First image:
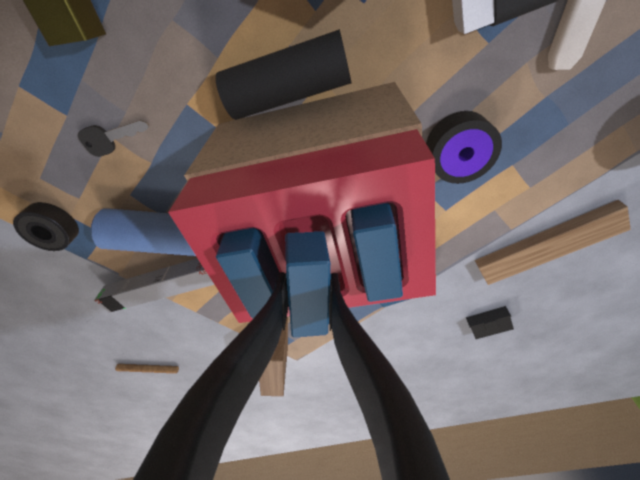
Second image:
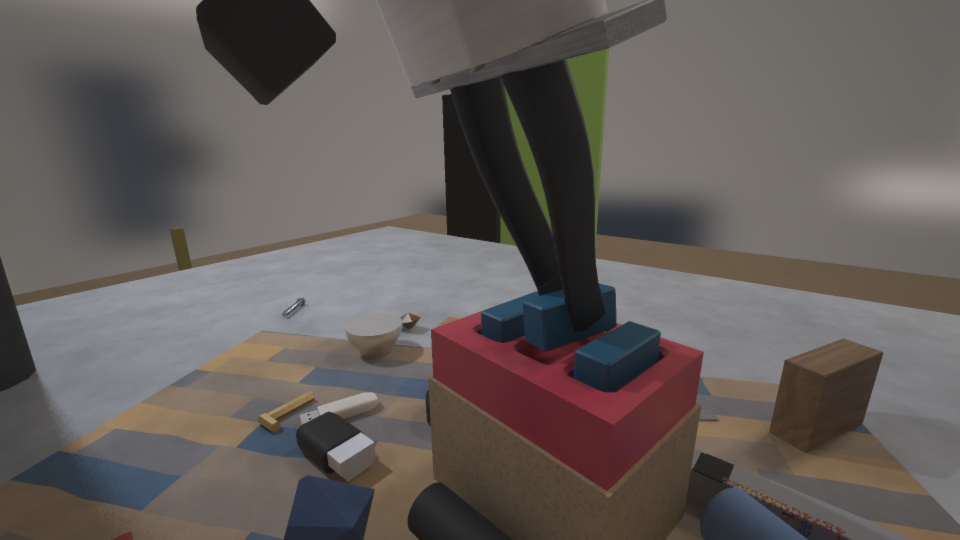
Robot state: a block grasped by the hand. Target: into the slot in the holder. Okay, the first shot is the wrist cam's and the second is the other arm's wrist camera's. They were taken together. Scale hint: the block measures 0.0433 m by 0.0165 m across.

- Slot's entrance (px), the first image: (314, 262)
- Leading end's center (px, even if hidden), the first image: (306, 270)
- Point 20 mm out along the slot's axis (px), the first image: (313, 296)
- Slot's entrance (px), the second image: (564, 339)
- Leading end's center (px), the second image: (571, 334)
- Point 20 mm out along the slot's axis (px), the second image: (566, 300)
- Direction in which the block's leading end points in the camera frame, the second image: [0.10, 0.97, 0.22]
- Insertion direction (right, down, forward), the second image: [0.01, 0.96, 0.29]
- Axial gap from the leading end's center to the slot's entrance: 4 mm
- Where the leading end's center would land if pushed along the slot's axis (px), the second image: (571, 341)
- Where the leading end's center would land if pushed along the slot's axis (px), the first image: (306, 264)
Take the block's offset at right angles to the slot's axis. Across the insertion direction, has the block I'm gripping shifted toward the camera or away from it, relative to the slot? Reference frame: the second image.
It has shifted toward the camera.
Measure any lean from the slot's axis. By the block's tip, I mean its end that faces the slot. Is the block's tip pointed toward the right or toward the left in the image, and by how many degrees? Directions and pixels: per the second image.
Toward the right, 6°
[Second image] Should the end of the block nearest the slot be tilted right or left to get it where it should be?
left
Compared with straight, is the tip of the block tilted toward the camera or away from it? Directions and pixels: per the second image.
The tip is tilted 3° toward the camera.
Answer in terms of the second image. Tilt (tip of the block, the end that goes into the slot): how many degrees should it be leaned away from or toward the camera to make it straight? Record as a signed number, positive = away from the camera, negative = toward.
3°
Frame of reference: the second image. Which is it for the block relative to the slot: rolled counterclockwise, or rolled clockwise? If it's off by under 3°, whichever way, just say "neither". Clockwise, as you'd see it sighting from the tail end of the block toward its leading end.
Clockwise
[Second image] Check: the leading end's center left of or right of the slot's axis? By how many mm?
Right, 3 mm
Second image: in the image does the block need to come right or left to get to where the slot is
left
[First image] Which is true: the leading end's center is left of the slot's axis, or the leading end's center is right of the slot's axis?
Left
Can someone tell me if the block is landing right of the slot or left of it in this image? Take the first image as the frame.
It's landing left of it.
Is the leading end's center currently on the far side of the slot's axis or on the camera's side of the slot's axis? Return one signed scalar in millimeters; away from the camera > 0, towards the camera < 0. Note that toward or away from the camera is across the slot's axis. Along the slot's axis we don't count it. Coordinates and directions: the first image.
1
